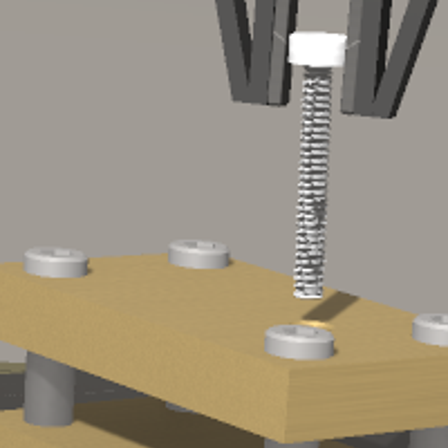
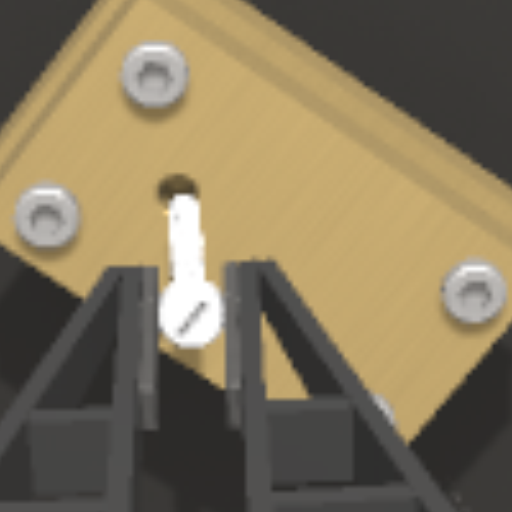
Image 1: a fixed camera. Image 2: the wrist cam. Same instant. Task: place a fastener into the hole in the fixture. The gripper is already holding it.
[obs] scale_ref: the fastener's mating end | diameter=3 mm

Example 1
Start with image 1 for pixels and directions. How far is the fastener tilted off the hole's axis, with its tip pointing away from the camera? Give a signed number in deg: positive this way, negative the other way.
-1
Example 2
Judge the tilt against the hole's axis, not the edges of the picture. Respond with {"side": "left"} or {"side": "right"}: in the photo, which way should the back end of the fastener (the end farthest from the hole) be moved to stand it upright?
{"side": "right"}
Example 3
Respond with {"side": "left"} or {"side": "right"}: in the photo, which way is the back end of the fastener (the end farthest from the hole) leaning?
{"side": "left"}
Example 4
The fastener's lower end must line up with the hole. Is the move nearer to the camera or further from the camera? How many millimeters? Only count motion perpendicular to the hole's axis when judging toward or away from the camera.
0 mm
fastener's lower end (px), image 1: (308, 297)
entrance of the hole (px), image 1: (311, 325)
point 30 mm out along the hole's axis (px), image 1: (336, 7)
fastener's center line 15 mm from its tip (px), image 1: (315, 138)
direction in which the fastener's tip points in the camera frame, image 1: [-0.06, 0.96, 0.28]
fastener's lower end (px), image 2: (183, 208)
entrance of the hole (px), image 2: (177, 196)
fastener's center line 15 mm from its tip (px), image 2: (188, 273)
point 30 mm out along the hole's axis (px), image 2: (174, 328)
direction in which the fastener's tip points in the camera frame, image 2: [-0.06, -0.28, 0.96]
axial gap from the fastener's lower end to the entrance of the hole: 3 mm
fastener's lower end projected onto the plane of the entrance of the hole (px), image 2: (183, 197)
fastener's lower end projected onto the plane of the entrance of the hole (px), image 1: (306, 324)
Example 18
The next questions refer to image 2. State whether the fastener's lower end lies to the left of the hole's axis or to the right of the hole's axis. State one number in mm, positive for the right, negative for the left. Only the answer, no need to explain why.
1
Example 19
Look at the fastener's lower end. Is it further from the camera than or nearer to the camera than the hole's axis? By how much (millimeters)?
0 mm
